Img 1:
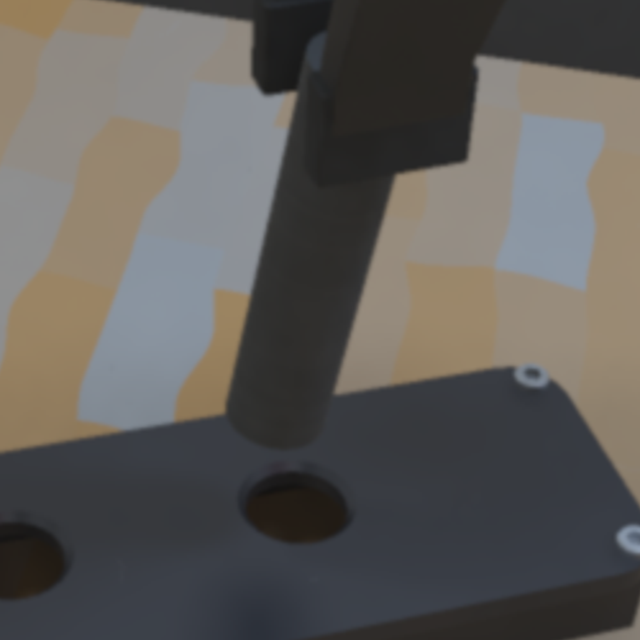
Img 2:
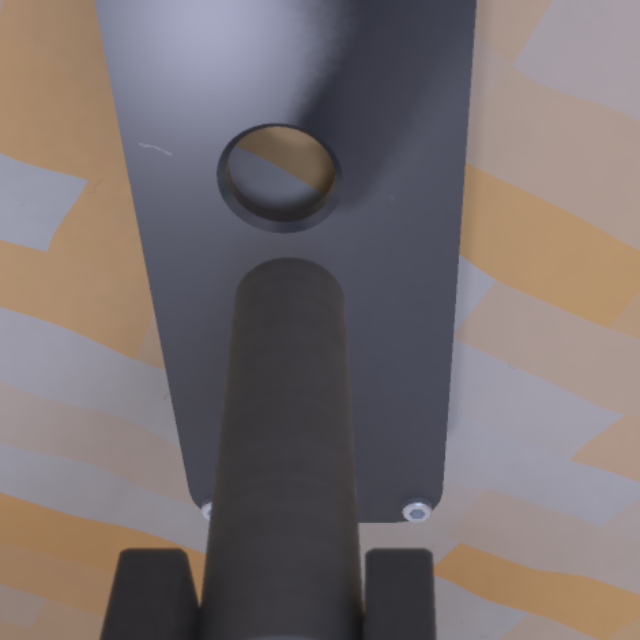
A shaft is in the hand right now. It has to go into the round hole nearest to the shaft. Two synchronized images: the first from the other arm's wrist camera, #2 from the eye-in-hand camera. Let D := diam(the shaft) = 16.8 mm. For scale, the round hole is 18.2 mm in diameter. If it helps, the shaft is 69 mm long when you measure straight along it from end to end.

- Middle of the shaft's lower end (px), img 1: (275, 413)
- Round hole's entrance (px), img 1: (296, 501)
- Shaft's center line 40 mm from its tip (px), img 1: (324, 223)
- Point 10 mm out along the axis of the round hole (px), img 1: (301, 460)
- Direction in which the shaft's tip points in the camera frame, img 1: [-0.17, 0.68, 0.71]
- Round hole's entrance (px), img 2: (280, 180)
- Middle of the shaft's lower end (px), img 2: (289, 305)
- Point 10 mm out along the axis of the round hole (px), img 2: (275, 213)
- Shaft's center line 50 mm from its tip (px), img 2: (283, 548)
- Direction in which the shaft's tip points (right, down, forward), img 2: [-0.06, -0.59, 0.81]
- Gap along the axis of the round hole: 24.8 mm
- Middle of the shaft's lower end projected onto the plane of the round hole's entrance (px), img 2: (299, 215)
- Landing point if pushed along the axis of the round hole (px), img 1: (265, 519)
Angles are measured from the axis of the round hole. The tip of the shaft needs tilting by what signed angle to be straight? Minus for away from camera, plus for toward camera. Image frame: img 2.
+6°
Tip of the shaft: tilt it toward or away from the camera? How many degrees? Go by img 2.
Toward, 6°
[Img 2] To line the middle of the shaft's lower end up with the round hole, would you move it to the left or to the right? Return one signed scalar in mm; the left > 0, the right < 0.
4.0
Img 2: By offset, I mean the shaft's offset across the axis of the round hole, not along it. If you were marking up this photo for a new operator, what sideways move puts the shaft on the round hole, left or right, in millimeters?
Left, 4.0 mm
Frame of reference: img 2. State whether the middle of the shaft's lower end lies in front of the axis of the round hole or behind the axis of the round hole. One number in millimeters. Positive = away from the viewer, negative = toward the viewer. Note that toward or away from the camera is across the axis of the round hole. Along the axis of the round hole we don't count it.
6.2
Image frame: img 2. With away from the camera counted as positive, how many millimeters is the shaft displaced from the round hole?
6.2 mm
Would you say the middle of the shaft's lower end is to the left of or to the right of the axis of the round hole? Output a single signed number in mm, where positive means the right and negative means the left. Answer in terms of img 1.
-5.1
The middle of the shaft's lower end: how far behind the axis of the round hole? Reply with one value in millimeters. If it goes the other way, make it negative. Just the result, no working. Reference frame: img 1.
-5.3
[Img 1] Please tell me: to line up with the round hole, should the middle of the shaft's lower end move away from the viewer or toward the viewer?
Away
